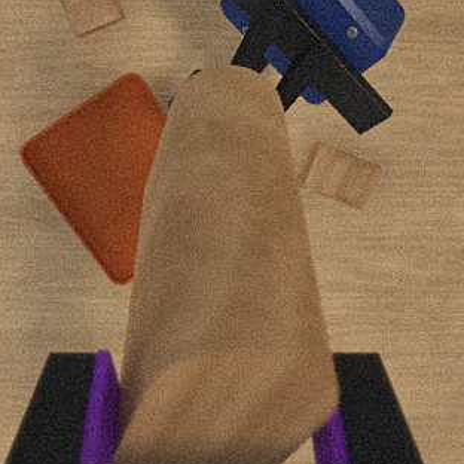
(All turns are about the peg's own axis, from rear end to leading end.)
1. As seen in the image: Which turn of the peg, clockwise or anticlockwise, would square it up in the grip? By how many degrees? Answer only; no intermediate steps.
anticlockwise, 20°
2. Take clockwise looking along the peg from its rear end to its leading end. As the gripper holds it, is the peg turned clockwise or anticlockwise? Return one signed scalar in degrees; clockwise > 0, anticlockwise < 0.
20
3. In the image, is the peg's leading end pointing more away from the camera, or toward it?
away
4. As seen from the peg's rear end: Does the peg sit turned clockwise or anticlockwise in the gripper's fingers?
clockwise
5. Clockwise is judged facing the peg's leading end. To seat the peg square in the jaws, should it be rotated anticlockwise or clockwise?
clockwise
